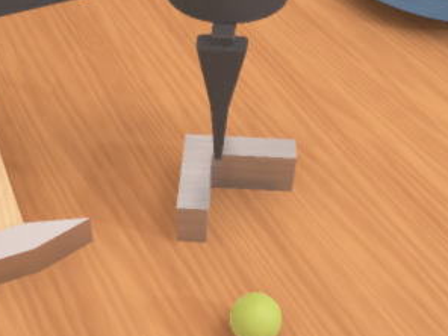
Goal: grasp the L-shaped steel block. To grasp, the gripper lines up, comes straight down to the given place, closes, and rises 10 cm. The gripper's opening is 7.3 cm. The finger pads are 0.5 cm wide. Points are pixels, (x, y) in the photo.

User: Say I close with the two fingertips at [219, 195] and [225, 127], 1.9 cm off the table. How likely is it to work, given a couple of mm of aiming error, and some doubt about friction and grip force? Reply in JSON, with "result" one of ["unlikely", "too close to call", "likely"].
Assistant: {"result": "likely"}
